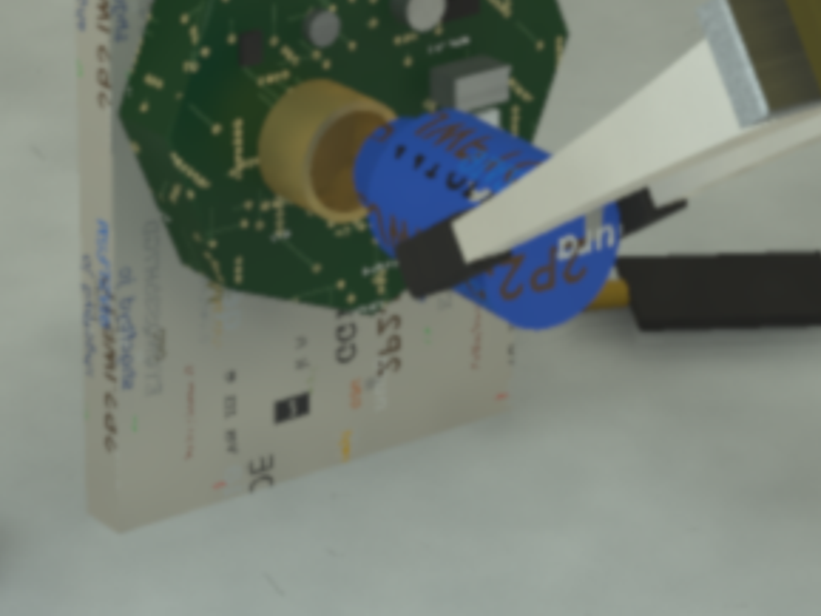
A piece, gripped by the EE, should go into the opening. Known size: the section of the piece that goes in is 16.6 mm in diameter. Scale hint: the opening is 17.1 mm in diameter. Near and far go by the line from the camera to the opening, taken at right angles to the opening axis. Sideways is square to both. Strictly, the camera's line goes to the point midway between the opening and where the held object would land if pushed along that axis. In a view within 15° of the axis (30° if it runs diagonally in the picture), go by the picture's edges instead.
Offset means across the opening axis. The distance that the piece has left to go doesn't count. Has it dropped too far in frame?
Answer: No

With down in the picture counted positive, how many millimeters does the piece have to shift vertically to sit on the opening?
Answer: 2.2 mm

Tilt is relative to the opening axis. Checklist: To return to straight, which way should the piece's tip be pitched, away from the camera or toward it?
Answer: The tip should be pitched 1.9° toward the camera.

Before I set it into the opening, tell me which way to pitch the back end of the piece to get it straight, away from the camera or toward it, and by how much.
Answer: Away from the camera by 1.9°

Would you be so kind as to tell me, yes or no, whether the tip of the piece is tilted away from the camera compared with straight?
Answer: Yes

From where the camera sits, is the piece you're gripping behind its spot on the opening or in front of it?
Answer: Behind

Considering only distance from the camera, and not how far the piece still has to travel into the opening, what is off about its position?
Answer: It is too far from the camera

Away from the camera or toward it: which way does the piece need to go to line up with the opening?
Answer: toward
